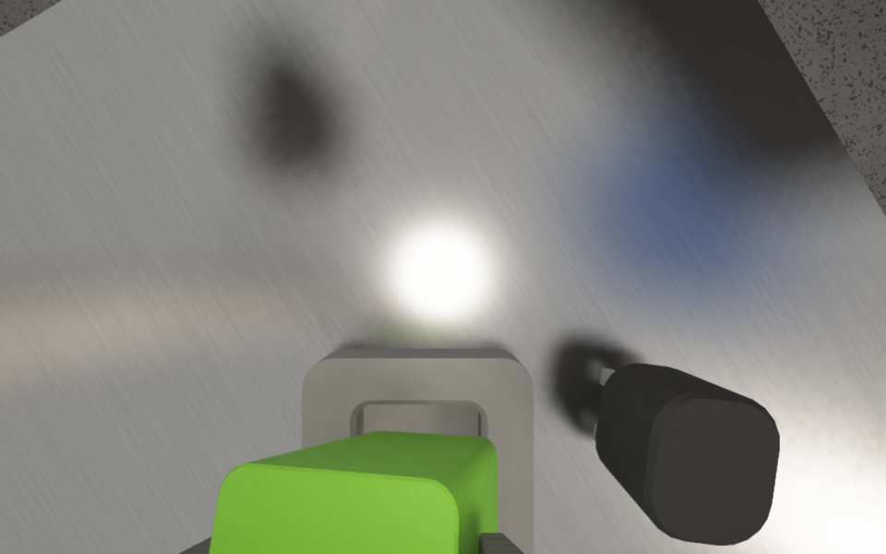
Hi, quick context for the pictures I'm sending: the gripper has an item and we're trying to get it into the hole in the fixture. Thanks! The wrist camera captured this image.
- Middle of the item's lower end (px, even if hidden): (426, 509)
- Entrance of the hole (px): (418, 469)
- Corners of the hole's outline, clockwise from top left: (355, 406), (482, 406), (481, 532), (355, 532)
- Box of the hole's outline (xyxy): [355, 406, 482, 532]
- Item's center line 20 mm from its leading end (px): (405, 531)
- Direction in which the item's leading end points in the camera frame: [0.22, 0.27, 0.94]
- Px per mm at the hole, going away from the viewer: 2.8
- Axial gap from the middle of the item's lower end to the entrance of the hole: 18 mm
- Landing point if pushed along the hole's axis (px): (428, 479)

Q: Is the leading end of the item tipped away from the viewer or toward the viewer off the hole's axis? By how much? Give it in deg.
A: 15° away

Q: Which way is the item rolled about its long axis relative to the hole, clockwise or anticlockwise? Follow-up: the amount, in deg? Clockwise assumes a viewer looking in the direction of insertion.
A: 0°

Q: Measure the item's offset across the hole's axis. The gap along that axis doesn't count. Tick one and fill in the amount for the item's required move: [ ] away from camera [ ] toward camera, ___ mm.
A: Toward camera, 3 mm
